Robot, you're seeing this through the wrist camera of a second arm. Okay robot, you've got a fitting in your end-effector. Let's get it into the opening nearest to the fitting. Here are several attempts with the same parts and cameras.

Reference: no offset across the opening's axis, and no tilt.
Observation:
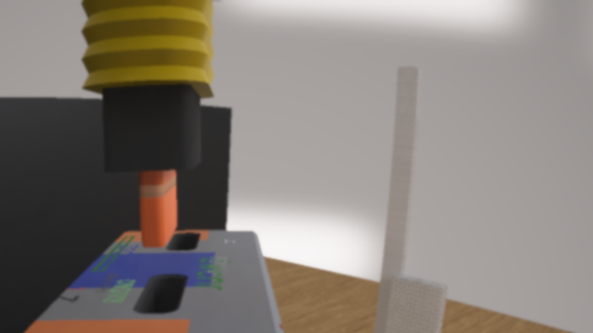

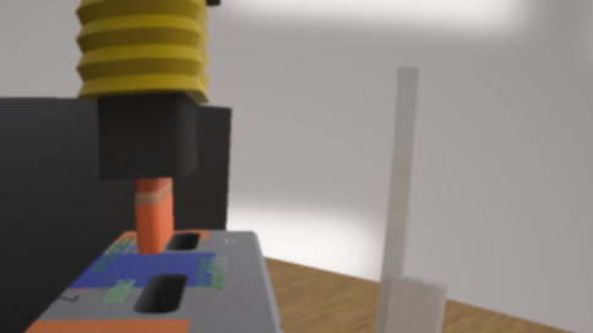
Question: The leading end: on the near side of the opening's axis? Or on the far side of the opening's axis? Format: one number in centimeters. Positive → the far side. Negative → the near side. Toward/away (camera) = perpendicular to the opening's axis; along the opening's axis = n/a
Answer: 0.05
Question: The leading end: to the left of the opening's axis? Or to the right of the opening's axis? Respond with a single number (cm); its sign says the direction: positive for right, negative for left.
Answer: -0.09
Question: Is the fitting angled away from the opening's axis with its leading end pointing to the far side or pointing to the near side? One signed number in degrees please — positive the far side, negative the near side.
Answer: 0
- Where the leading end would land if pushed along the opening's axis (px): (158, 291)
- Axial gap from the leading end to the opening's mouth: 1.06 cm

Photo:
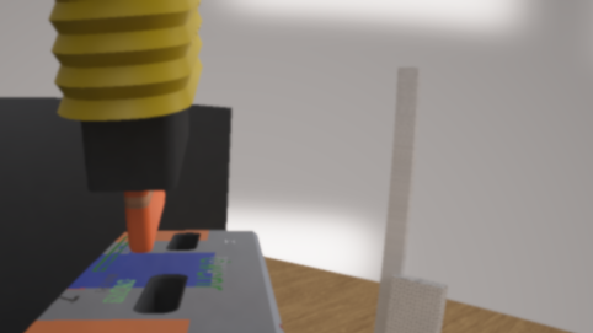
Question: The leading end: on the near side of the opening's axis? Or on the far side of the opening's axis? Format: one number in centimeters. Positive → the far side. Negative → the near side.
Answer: 0.07
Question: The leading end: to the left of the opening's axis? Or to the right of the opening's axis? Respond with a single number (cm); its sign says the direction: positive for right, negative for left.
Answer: -0.25
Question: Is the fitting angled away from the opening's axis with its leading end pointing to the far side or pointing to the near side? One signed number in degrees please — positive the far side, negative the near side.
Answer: 17
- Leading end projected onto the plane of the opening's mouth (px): (151, 291)
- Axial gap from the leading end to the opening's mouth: 1.45 cm

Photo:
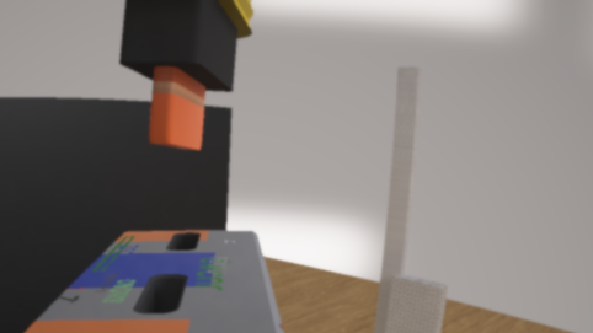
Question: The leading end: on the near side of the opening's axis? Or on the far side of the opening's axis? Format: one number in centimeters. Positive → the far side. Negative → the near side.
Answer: 0.32
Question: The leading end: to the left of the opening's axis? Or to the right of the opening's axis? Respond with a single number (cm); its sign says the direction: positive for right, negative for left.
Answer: 0.38
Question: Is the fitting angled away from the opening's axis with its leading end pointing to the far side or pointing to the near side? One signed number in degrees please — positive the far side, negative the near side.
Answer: -3
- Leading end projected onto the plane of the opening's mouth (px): (180, 286)
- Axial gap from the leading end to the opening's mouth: 3.02 cm
